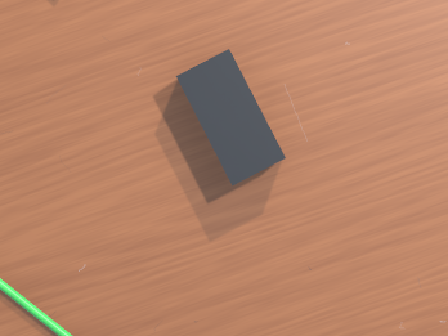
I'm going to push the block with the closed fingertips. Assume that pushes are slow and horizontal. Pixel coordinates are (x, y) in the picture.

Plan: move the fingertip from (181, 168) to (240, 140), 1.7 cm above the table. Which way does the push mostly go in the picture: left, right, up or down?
right

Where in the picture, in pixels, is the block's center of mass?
(230, 117)

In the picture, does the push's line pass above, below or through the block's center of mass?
Below it

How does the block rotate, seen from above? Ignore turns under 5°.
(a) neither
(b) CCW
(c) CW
b
